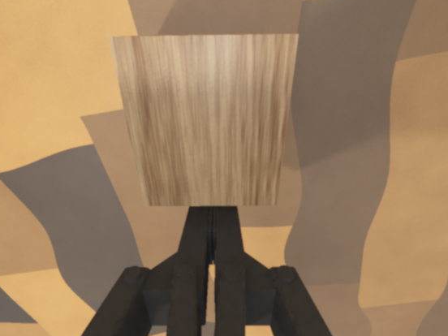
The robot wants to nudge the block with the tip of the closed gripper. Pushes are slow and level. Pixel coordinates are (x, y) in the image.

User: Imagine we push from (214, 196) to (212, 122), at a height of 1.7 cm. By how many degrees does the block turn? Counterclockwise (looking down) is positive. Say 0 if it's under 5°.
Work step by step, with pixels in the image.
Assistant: In the image, it goes mostly up.
The center of mass is at (210, 111). Projected to the push's height, it's at (211, 105).
The push's line passes through the center of mass.
Pushing up, through the center of mass, slides it with almost no turn.
Answer: 0
